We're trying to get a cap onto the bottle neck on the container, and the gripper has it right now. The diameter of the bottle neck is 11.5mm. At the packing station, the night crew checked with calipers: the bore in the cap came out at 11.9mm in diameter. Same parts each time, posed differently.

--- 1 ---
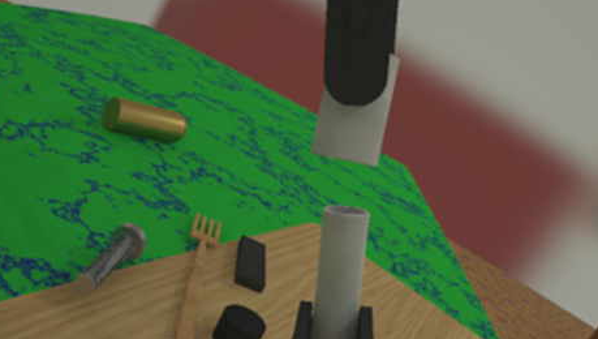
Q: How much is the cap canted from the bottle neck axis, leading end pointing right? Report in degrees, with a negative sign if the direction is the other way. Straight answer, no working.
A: -6

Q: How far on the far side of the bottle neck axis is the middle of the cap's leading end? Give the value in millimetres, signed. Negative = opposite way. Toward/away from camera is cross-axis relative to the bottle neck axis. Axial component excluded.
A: 0.4

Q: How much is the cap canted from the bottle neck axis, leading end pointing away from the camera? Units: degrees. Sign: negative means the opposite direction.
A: -6
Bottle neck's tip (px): (346, 210)
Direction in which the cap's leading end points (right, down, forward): [-0.21, 0.96, 0.19]

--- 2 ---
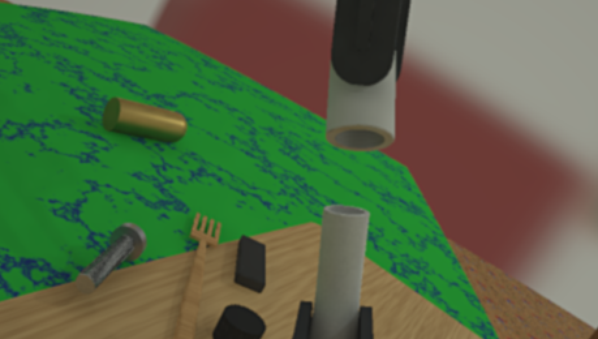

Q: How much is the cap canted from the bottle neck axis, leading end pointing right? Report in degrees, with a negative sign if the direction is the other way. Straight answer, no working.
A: 4

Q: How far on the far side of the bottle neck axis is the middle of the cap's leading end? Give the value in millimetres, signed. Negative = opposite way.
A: -1.2

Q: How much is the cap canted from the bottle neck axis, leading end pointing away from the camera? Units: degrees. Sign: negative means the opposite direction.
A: -26
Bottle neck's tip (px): (346, 210)
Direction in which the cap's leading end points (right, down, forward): [-0.03, 0.99, -0.15]

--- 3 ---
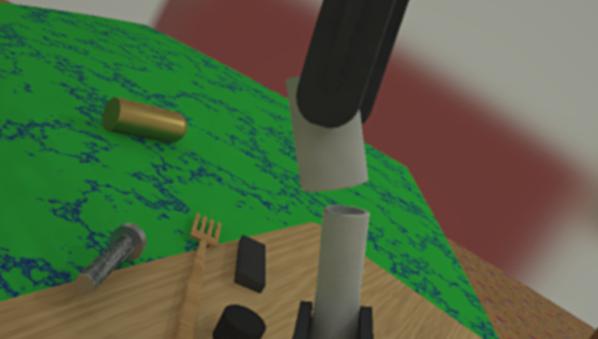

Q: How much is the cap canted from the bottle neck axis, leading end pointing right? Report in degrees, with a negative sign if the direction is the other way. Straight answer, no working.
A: 13

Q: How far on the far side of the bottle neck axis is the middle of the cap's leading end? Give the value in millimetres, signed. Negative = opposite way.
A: -0.2

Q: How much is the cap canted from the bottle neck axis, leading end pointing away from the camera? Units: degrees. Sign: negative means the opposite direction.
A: 1
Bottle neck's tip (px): (346, 210)
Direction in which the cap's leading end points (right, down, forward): [0.12, 0.94, 0.31]
